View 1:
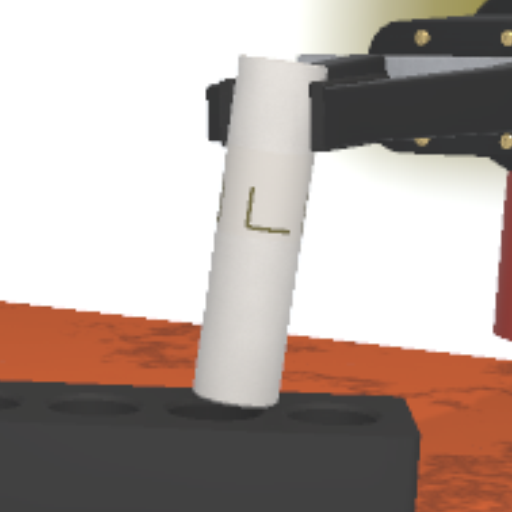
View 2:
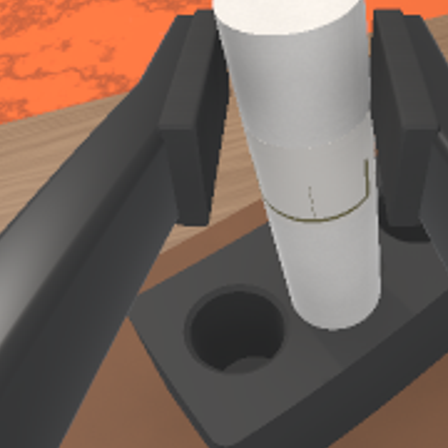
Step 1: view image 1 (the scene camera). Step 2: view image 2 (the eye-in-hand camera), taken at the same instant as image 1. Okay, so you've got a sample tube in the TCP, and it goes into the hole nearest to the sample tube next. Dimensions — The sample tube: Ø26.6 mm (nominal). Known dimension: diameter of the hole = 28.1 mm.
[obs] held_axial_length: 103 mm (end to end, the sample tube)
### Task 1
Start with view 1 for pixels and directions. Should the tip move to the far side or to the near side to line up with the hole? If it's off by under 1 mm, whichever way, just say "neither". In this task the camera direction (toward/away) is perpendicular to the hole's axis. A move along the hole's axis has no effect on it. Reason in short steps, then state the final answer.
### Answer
View 1: tip at (234, 398), hole at (213, 409)
View 2: tip at (335, 291), hole at (333, 265)
Let g be the gap along the axis, d the offset away from view 1's camera, and s the offset to the right in view 1
s ≈ 6.5 mm
In view 1 it looks 3.6 mm out along the axis: 0.98 g + 0.22 d = 3.6
In view 2 it looks -8.0 mm out along the axis: 0.59 g - 0.64 d - 0.5 s = -8.0
Solving: g = 1.7 mm, d = 9.0 mm
Final answer: Near side
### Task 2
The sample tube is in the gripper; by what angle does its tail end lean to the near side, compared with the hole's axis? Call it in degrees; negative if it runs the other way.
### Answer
-1
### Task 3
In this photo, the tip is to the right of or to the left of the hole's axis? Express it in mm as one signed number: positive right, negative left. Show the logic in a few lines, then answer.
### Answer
Tip at (234, 398), hole at (213, 409)
Gap along the axis ≈ 1.7 mm
Pushed straight in, it lands at (234, 403)
Its miss has a component of 21.0 px right
Scale that way ≈ 3.24 px/mm
Offset = 21.0 / 3.24 = 6.5 mm
Final answer: 6.5
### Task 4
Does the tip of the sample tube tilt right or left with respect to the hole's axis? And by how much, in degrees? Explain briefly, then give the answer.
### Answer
Tip at (234, 398)
50 mm back along its center line: (258, 238)
If it were straight, that would be at (241, 237)
The difference has a component of 16.3 px right
At about 3.29 px/mm, that's 16.3 / 3.29 = 5.0 mm
Its tail end leans asin(5.0 / 50) = 6° that way, so its tip points left
Final answer: 6° left
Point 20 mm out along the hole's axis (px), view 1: (216, 344)
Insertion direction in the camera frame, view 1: [-0.05, 0.96, 0.28]
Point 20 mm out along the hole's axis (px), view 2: (333, 224)
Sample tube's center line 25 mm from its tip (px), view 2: (328, 245)
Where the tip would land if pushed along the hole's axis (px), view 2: (335, 294)
